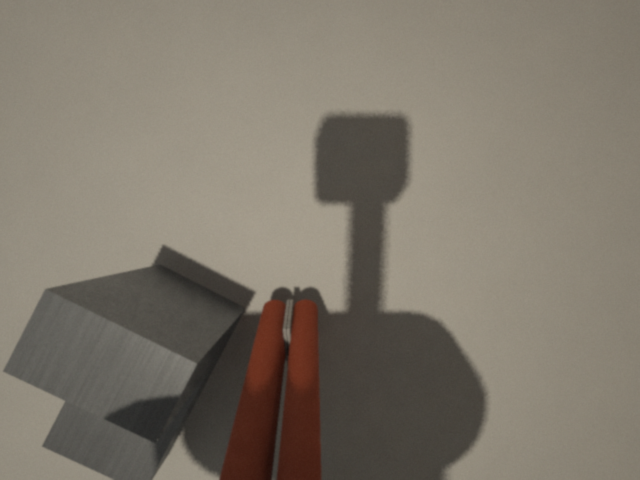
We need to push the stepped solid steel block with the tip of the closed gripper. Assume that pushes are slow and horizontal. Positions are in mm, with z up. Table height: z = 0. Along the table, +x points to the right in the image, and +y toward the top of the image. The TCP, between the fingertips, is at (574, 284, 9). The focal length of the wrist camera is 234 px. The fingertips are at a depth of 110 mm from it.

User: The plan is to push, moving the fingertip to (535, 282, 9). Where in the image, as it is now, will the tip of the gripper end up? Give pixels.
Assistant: (207, 323)

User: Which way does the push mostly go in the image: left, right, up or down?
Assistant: left

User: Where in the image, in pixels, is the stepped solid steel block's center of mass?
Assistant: (149, 362)

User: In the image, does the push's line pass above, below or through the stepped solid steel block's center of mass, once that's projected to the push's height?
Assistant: Above it

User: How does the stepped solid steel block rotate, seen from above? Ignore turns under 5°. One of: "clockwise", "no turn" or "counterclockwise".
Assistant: counterclockwise

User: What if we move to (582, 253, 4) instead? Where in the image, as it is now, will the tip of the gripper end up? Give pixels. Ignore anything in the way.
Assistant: (309, 376)

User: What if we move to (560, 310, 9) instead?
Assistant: (261, 263)
